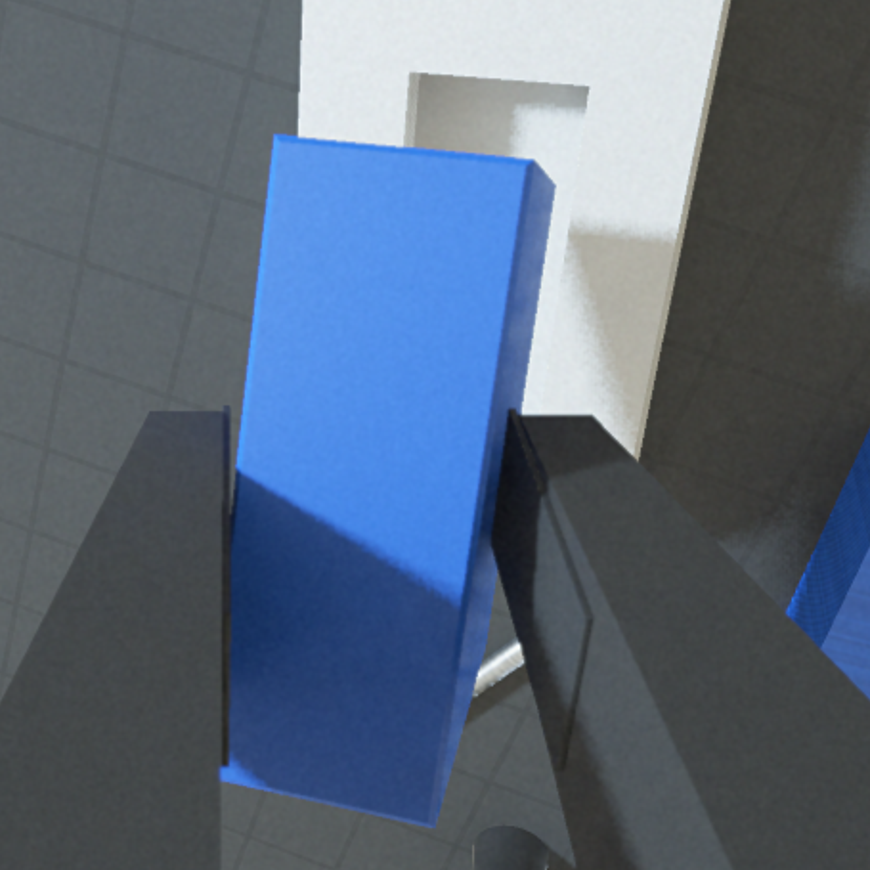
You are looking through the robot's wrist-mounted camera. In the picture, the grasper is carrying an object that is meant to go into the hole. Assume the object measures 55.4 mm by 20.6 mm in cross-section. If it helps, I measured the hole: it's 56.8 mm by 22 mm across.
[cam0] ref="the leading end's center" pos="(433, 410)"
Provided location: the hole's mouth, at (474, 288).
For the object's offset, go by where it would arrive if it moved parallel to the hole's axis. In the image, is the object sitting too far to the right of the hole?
No

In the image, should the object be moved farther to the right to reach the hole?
Yes

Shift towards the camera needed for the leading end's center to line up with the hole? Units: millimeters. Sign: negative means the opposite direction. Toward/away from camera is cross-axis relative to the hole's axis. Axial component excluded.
+4.2

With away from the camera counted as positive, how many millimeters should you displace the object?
-4.2 mm

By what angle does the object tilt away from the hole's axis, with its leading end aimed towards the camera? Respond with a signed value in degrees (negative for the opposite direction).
-22

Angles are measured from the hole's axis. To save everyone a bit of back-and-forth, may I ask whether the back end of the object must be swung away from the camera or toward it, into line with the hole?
Away
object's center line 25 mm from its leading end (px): (404, 439)
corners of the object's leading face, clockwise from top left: (382, 173), (550, 190), (481, 640), (325, 611)
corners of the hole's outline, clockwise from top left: (408, 71), (590, 85), (530, 477), (378, 454)
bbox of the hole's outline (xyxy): [378, 71, 590, 477]
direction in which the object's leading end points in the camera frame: [0.28, -0.14, 0.95]
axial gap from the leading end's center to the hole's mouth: 26.8 mm
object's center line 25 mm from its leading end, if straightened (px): (400, 526)
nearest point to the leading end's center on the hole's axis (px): (448, 382)
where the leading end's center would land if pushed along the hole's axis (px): (459, 313)
